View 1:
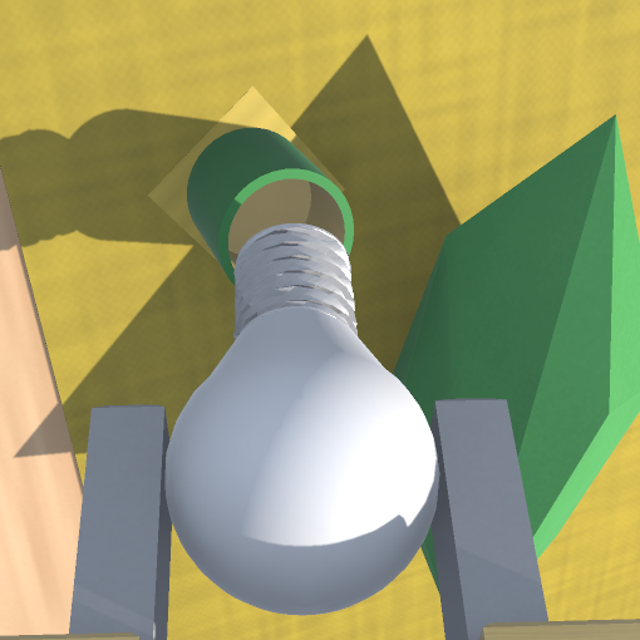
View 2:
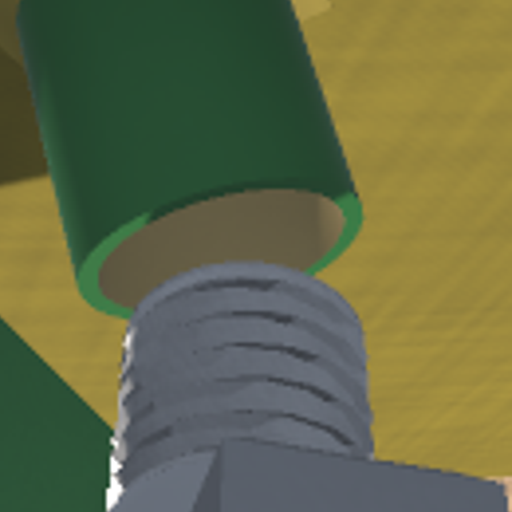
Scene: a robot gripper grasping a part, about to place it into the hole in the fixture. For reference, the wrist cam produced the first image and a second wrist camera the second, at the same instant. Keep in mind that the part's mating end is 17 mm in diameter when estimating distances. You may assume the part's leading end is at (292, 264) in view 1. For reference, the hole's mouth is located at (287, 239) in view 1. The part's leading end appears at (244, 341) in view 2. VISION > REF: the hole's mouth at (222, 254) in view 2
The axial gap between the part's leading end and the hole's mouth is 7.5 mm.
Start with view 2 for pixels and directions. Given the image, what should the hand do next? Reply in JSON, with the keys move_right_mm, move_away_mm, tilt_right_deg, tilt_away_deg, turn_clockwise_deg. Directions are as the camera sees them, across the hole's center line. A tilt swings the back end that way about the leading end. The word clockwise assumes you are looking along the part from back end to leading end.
{"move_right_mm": 0.2, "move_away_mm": 1.7, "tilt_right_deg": 13, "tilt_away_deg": 23, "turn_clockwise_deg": 0}
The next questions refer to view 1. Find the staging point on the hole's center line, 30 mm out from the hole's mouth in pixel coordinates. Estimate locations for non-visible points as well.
(354, 321)
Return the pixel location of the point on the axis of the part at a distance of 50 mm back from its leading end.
(305, 567)
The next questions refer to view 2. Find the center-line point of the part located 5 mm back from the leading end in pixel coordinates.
(243, 396)
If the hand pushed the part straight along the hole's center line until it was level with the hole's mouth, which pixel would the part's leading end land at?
(216, 245)
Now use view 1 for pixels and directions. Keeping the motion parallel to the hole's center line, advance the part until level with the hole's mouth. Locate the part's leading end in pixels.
(278, 246)
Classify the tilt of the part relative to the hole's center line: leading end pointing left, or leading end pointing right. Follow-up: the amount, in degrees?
right, 14°
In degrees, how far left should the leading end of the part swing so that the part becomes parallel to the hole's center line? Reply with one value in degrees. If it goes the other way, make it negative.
14
